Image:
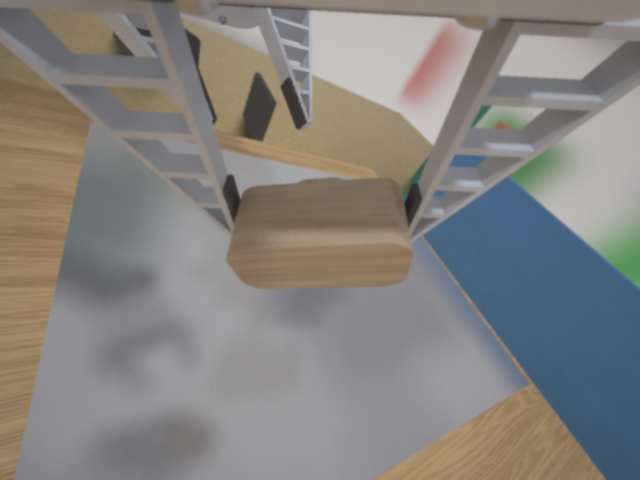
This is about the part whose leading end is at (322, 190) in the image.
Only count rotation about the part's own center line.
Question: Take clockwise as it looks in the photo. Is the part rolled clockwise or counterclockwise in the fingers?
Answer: Counterclockwise
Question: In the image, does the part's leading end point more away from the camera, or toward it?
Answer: Away
